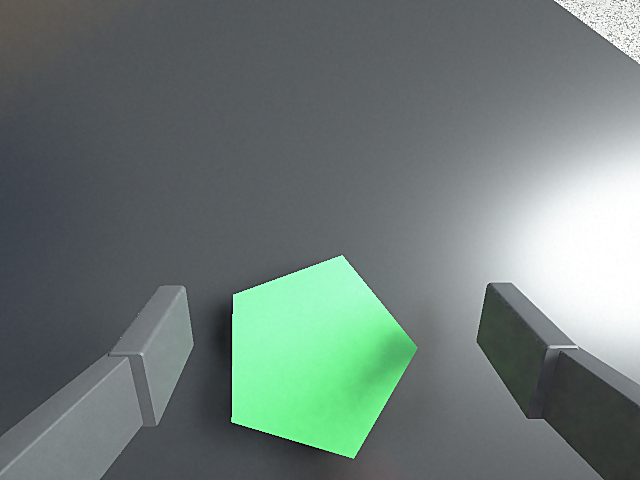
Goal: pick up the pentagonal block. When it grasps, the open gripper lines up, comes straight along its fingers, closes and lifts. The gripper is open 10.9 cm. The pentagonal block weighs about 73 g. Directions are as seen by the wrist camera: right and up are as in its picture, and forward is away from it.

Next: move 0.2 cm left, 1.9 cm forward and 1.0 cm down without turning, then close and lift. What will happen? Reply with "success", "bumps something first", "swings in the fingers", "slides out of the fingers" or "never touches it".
success

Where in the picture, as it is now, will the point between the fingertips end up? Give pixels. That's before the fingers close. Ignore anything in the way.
(329, 328)
